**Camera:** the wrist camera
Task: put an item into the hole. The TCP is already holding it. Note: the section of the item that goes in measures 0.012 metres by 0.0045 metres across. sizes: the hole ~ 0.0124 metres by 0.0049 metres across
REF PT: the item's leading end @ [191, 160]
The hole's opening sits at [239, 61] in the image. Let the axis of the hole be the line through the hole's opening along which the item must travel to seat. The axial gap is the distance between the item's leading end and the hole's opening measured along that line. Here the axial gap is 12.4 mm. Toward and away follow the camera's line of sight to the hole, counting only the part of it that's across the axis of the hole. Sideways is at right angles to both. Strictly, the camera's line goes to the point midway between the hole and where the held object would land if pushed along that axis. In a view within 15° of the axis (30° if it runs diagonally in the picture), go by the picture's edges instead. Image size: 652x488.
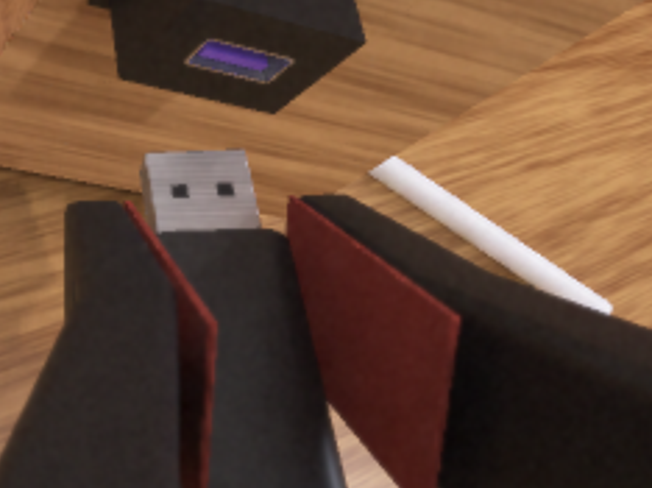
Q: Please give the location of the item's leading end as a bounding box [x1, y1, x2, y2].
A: [138, 147, 245, 171]
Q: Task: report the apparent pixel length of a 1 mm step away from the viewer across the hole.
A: 4.5
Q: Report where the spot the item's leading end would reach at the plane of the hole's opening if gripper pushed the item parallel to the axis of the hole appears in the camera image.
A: [177, 75]
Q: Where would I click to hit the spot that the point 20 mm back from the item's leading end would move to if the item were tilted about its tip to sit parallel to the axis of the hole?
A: [215, 314]
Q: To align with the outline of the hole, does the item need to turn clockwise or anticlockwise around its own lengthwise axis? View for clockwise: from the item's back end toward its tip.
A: clockwise
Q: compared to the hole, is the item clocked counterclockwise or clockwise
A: counterclockwise
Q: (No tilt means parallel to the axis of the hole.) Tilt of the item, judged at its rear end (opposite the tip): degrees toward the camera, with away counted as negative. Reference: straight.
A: 3°
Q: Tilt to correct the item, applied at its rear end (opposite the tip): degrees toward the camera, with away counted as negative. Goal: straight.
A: -3°
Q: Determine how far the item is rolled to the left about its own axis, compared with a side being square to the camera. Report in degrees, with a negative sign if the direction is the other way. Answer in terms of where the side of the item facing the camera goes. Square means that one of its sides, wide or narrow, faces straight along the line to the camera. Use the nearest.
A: -17
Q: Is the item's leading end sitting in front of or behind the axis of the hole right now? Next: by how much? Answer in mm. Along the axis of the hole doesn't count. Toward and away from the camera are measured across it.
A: 0.4 mm behind
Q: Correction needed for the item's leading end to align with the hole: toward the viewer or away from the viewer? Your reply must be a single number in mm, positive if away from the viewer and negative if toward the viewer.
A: -0.4
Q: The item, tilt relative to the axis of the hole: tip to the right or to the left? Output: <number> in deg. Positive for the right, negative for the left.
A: -1
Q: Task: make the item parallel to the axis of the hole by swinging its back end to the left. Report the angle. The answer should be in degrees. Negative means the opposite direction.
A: 1
